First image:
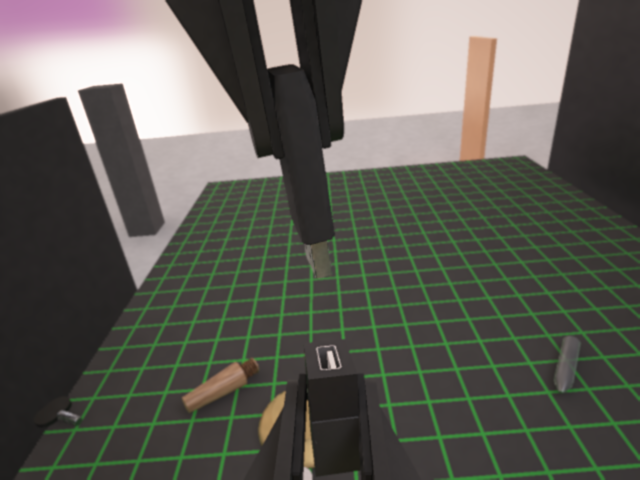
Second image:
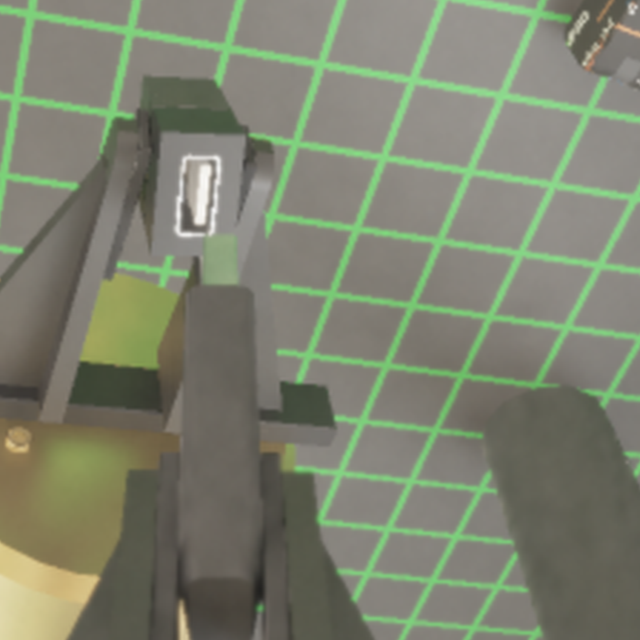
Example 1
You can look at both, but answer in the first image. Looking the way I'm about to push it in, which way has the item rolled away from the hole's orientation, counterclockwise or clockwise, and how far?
Counterclockwise, 7°.

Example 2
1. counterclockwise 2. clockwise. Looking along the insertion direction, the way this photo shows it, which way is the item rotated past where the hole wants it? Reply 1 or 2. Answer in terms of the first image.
1

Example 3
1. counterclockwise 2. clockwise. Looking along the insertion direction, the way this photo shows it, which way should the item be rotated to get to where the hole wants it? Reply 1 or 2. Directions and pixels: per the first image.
2

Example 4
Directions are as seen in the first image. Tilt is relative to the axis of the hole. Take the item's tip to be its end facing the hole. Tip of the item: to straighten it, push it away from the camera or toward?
Toward

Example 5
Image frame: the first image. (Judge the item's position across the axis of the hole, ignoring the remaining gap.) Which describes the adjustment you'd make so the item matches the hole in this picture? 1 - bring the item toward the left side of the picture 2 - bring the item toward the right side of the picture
2

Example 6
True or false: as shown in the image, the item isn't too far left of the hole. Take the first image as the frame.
False

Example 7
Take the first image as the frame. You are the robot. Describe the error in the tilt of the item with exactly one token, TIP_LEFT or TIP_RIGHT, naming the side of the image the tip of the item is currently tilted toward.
TIP_RIGHT
